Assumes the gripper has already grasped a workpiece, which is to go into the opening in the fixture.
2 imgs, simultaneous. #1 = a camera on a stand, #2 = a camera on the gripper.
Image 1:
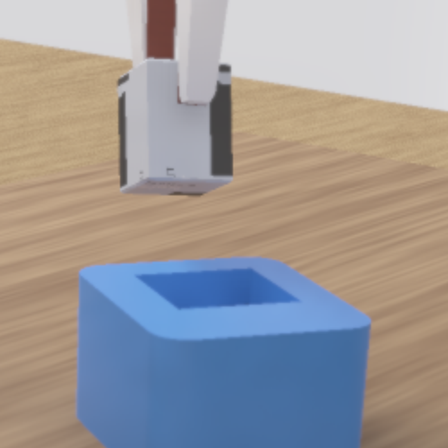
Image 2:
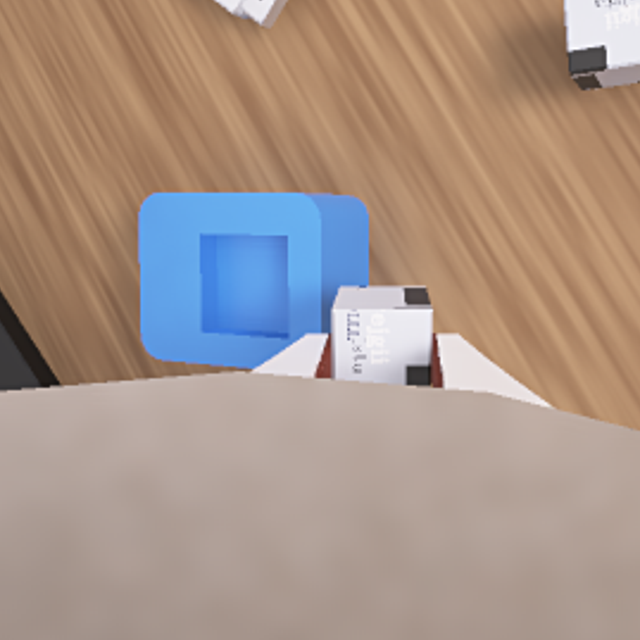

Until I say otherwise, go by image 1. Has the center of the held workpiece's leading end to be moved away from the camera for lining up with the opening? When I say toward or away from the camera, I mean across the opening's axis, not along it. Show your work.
Image 1: leading end at [175, 188], opening at [216, 288]
Image 2: leading end at [382, 328], opening at [243, 285]
Let g be the gap along the axis, d the offset away from image 1's camera, and s the offset to the right in image 1
s ≈ -8.6 mm
In image 1 it looks 18.8 mm out along the axis: 0.97 g + 0.26 d = 18.8
In image 2 it looks -25.8 mm out along the axis: 0.54 g - 0.71 d + 0.46 s = -25.8
Solving: g = 9.2 mm, d = 37.8 mm
So: no
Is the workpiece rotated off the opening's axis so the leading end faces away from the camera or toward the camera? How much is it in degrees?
21 deg toward
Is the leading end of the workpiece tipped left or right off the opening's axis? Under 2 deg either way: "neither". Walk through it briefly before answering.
Leading end at [175, 188]
20 mm back along its center line: [173, 84]
If it were straight, that would be at [180, 83]
The difference has a component of 7.0 px left
At about 5.15 px/mm, that's 7.0 / 5.15 = 1.4 mm
Its rear end leans asin(1.4 / 20) = 4° that way, so its leading end points right
So: right
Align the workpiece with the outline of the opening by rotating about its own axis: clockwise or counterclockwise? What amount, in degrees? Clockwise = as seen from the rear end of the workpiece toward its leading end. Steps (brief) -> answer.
Across its leading end, its midline runs from [136, 187] to [214, 189]
Matched to the opening, that would run from [136, 187] to [213, 189]
So it's rolled about 1° clockwise
So: 1 deg counterclockwise
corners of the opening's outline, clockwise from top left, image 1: [133, 275], [251, 268], [302, 301], [178, 309]
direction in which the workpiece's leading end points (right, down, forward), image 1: [0.02, 1.00, 0.09]
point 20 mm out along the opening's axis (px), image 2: [191, 294]
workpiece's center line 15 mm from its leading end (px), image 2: [382, 347]
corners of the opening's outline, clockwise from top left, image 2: [200, 233], [288, 235], [288, 339], [201, 332]
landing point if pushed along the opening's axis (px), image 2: [398, 321]
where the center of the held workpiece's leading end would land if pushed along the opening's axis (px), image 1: [173, 235]
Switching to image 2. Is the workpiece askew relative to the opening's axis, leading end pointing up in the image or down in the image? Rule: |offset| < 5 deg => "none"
up
